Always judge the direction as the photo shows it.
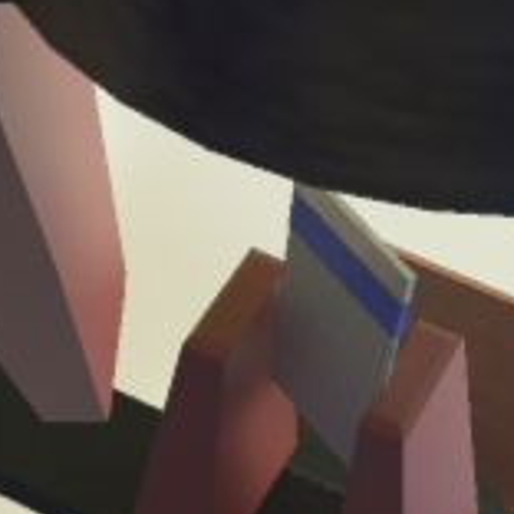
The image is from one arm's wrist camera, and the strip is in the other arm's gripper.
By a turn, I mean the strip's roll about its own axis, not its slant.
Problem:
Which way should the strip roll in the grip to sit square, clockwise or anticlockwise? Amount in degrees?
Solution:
26 deg anticlockwise

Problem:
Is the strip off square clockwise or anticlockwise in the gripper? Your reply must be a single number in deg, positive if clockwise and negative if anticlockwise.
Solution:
26
